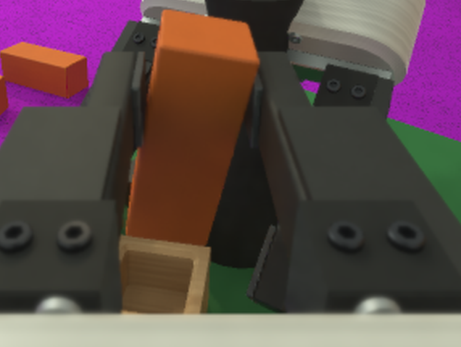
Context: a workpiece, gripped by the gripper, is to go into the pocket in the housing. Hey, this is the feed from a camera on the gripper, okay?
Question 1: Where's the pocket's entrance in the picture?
(151, 278)

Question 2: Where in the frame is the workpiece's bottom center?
(166, 212)

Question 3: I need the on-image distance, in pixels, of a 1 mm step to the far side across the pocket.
2.5

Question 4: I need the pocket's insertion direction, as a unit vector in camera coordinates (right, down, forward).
[-0.01, 0.92, 0.40]

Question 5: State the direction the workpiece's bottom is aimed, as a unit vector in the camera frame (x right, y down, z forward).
[-0.18, 0.87, 0.46]

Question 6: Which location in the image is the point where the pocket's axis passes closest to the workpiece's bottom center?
(151, 211)

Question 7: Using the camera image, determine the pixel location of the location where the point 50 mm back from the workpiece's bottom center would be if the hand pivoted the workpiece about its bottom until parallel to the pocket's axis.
(167, 58)

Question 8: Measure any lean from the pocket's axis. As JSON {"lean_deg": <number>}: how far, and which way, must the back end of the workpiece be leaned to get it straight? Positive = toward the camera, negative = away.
{"lean_deg": -5}

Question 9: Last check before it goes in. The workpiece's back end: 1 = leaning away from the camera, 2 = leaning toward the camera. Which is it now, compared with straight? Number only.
2

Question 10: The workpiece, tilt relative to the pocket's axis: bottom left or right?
Left

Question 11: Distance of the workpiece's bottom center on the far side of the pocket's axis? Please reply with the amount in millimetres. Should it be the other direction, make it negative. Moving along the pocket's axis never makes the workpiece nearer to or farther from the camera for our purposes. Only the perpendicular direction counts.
-1

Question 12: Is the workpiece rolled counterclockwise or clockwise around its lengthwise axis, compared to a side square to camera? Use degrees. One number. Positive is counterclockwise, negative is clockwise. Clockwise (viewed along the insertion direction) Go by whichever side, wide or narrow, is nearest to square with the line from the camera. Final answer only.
8

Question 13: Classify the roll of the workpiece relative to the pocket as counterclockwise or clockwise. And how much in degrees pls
Counterclockwise, 10 deg

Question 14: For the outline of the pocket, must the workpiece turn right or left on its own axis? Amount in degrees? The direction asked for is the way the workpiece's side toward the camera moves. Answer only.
Left, 10 deg

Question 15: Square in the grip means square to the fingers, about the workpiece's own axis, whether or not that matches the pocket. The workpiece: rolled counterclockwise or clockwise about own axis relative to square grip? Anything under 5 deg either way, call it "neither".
neither

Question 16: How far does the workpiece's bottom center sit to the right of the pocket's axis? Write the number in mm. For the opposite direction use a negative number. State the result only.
5

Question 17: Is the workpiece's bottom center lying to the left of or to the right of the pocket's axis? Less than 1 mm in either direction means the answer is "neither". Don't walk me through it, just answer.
Right

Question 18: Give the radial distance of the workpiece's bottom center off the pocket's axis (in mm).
5 mm
